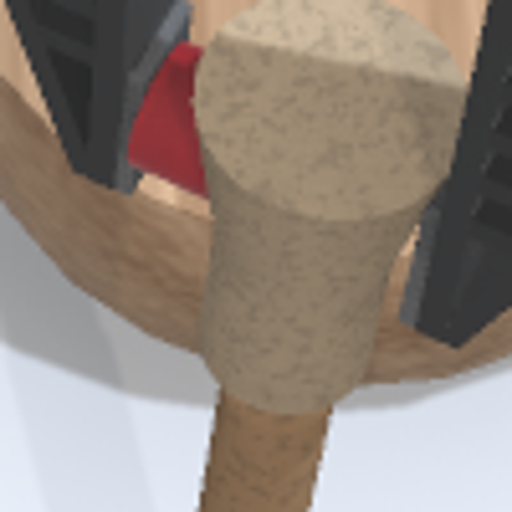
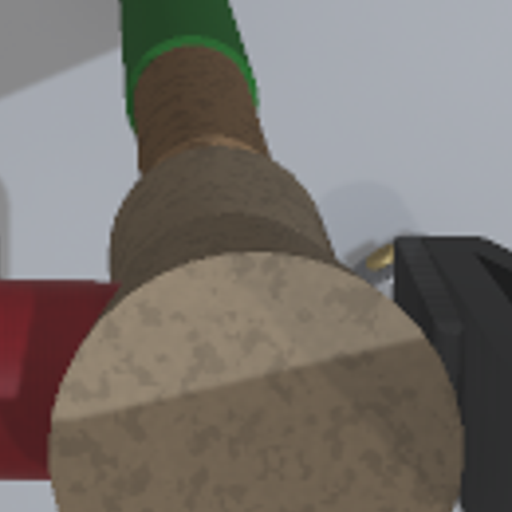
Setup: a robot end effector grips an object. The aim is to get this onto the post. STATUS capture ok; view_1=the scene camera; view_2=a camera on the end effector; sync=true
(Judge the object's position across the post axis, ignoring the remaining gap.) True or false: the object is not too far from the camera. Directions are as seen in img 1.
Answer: True
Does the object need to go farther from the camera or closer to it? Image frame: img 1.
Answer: Farther from the camera, by 1.1 mm.
